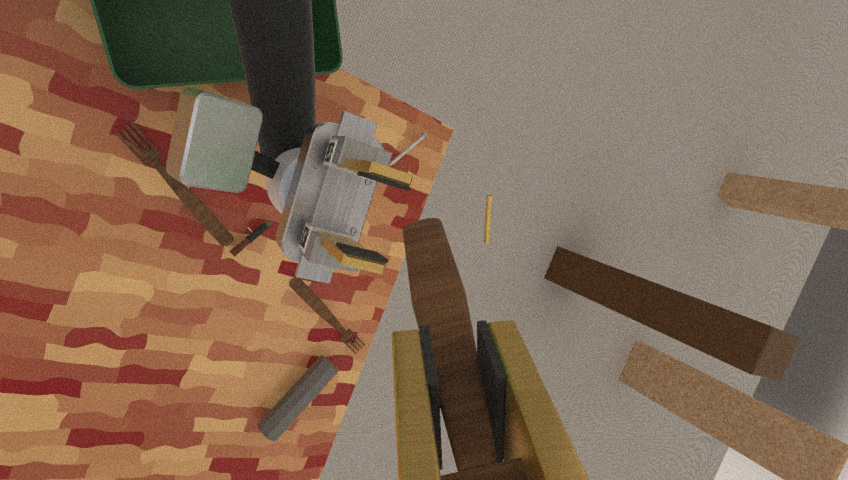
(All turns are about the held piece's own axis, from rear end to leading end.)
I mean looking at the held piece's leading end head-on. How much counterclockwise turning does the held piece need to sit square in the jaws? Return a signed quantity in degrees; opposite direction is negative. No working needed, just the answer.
9
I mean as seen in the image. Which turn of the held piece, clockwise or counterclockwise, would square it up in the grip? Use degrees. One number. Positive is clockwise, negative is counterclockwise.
9
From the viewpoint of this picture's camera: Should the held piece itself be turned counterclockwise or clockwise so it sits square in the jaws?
Clockwise
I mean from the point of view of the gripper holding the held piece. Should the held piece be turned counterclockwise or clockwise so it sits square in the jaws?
Clockwise
